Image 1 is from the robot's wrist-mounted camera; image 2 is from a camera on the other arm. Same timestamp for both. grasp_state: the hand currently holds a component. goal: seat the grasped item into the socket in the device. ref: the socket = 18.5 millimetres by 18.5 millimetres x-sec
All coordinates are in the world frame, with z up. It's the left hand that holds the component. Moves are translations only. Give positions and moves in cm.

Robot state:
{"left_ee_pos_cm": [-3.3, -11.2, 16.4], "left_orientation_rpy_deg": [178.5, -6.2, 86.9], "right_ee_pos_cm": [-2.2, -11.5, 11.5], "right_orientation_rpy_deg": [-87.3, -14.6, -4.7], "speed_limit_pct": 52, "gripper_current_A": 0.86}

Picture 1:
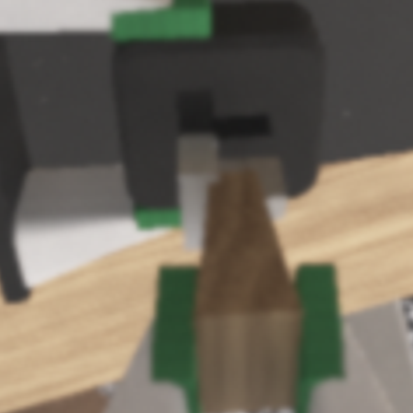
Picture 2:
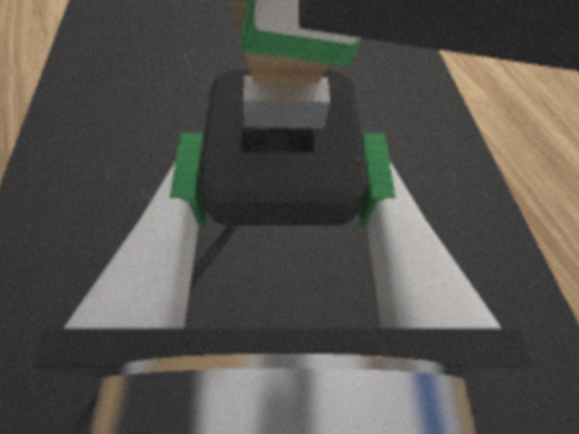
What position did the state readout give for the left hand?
[-3.3, -11.2, 16.4]
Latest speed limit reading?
52%
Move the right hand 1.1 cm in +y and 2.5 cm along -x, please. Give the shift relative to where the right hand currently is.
[-2.5, 1.1, 0.0]
